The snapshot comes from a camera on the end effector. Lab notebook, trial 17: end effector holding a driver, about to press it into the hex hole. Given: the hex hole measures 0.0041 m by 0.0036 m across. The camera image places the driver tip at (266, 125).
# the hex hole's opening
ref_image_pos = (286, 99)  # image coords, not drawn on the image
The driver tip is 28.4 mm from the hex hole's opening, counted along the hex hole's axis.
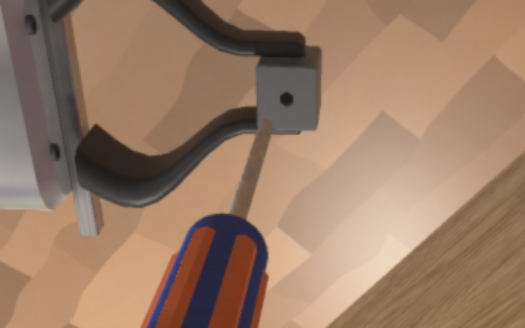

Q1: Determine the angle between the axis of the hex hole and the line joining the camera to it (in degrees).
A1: 17 degrees

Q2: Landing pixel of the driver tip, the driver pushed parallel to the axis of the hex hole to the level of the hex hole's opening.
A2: (277, 92)

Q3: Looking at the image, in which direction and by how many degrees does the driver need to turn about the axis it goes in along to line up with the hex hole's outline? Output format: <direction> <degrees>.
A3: clockwise 11

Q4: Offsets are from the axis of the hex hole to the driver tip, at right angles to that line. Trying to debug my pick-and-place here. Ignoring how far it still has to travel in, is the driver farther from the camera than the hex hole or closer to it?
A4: Closer

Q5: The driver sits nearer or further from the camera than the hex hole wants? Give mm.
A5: Nearer, 0.8 mm.
